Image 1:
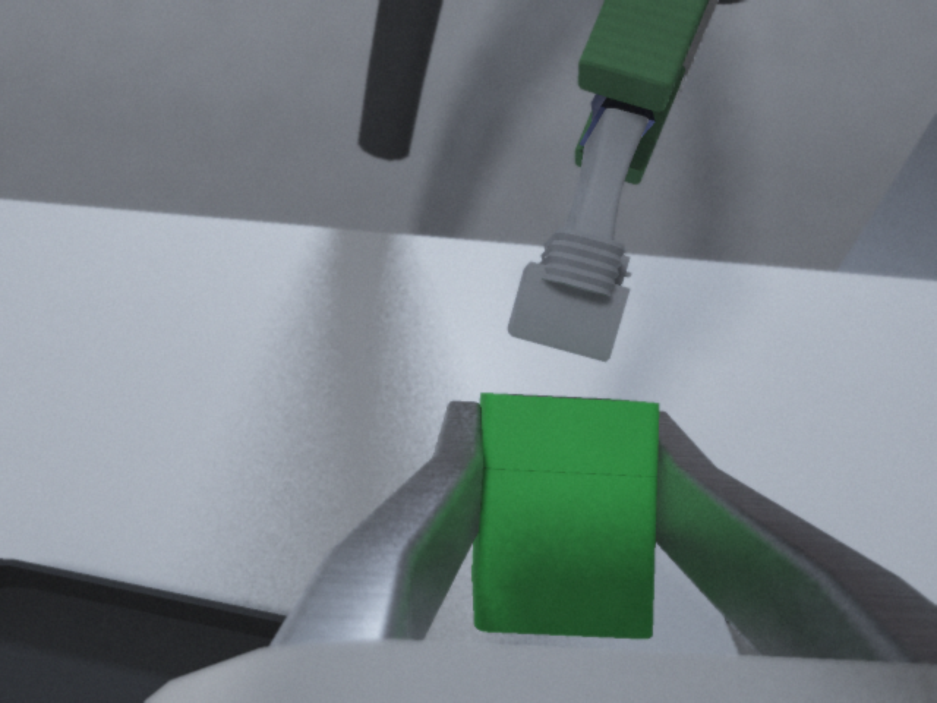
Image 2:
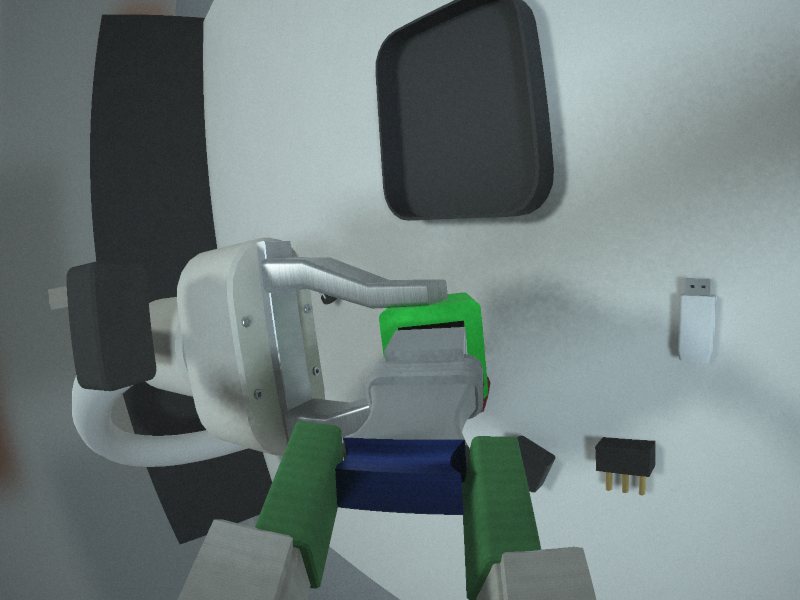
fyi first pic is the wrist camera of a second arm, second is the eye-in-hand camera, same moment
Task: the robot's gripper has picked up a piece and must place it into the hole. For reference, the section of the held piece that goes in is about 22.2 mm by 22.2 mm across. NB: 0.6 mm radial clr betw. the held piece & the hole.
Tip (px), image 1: (552, 346)
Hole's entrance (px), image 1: (559, 396)
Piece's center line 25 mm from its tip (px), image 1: (582, 243)
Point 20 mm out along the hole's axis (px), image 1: (562, 312)
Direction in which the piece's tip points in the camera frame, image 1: [-0.26, 0.96, 0.08]
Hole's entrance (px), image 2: (434, 356)
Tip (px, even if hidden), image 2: (433, 358)
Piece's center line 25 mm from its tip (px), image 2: (422, 399)
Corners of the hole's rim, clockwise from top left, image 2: (397, 327), (464, 320), (470, 384), (405, 390)
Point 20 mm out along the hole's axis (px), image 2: (434, 371)
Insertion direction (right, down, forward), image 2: [0.08, -0.04, 1.00]
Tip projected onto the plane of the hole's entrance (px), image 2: (433, 351)
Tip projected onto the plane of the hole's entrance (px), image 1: (550, 396)
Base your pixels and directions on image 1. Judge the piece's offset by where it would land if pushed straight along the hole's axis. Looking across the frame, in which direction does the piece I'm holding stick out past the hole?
To the left.
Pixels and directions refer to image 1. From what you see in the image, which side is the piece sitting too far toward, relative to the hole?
The left
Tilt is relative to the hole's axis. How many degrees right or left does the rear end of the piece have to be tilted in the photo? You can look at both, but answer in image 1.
13° left.
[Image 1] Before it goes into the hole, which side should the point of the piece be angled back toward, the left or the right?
It should be angled back toward the right.
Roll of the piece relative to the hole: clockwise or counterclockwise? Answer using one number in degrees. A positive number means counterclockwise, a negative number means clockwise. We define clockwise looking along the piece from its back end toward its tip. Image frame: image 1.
-1
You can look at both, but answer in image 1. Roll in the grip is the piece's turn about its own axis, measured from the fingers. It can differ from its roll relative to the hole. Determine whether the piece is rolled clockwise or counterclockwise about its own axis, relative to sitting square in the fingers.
Counterclockwise
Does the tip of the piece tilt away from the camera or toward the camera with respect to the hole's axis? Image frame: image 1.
Away
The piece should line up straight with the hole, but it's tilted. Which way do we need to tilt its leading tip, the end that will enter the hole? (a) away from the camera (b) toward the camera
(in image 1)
b
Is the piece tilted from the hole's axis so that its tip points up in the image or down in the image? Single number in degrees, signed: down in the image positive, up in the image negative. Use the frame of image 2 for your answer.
-13
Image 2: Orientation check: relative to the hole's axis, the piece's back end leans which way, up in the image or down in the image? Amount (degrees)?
Down, 13 degrees
